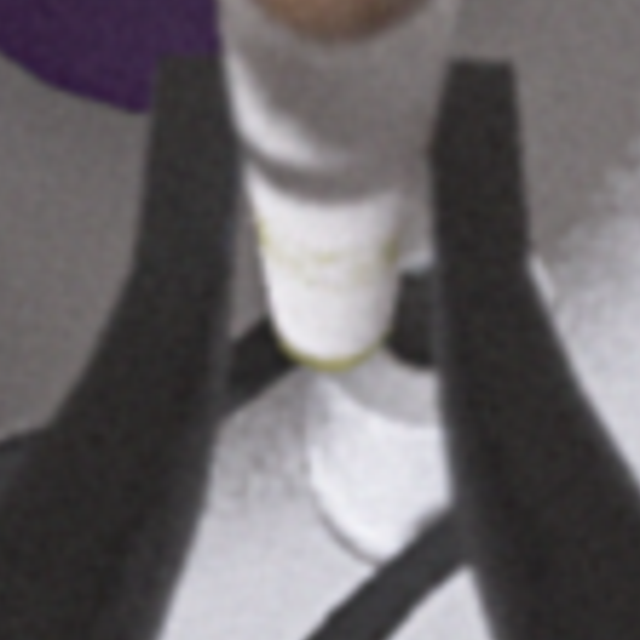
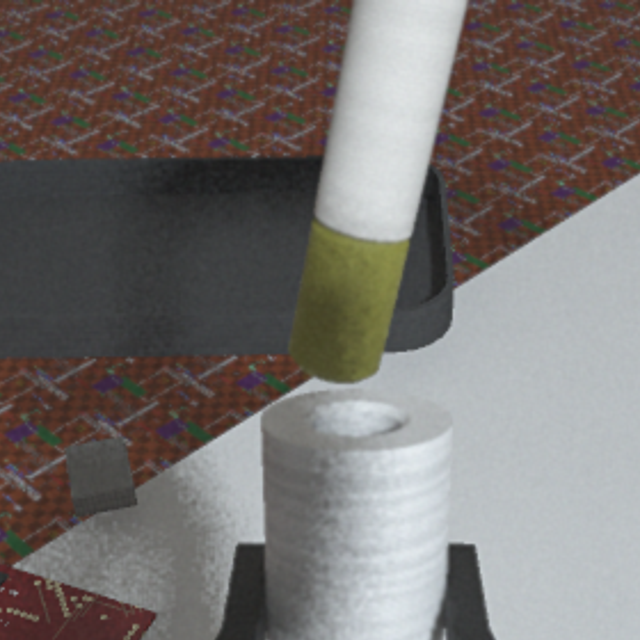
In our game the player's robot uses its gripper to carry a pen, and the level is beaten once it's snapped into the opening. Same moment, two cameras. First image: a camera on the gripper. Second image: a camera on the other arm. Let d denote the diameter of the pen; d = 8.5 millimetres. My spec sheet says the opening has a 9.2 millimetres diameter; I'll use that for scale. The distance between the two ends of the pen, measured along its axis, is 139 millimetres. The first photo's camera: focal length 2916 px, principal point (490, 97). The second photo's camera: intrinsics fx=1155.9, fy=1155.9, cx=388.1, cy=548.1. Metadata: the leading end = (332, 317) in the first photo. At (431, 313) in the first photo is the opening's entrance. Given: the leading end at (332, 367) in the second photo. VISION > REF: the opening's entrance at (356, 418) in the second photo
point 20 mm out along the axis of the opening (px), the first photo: (441, 217)
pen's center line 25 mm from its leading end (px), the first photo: (333, 281)
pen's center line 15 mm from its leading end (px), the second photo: (366, 208)
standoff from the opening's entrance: 7.7 mm
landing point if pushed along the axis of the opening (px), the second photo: (332, 445)
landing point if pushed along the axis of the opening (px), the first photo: (331, 351)

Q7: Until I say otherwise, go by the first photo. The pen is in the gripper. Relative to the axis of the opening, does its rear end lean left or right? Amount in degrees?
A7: 1° right

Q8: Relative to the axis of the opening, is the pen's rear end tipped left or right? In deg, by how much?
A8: 1° right

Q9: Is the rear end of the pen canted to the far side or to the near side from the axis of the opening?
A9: near side

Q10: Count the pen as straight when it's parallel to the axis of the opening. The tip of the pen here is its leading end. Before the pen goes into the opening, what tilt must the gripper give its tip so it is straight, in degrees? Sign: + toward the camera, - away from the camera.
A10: +15°

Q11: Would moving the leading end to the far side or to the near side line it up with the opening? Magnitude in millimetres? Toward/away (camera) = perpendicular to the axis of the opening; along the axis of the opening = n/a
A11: 3.7 mm to the far side

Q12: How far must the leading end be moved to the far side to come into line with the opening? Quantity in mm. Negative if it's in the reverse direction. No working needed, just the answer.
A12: 3.7

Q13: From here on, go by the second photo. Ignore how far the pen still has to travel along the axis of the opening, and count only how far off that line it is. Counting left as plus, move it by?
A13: -2.4 mm

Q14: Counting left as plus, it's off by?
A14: 2.4 mm
